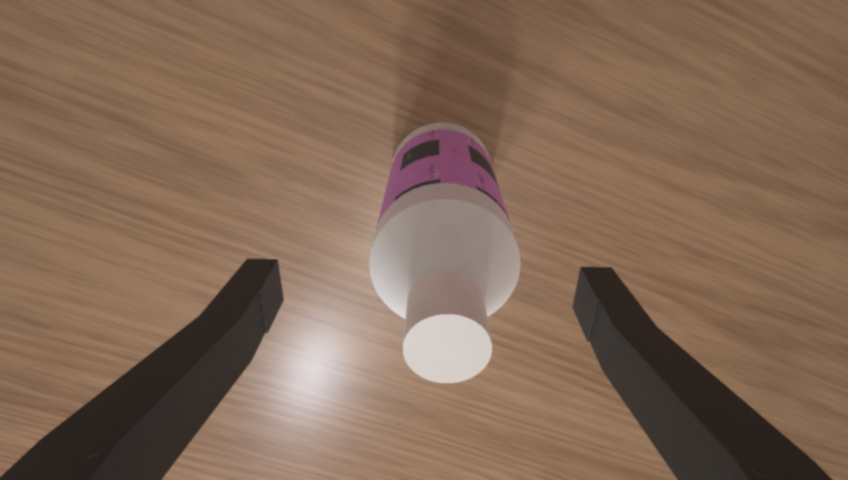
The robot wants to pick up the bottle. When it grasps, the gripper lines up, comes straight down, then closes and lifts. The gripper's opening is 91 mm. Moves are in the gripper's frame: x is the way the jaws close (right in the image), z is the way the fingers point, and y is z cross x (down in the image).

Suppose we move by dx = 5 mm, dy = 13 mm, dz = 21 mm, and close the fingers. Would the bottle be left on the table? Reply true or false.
false

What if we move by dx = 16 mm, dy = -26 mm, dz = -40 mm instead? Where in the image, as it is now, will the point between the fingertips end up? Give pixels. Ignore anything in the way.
(504, 285)

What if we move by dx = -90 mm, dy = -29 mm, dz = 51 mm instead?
(192, 137)
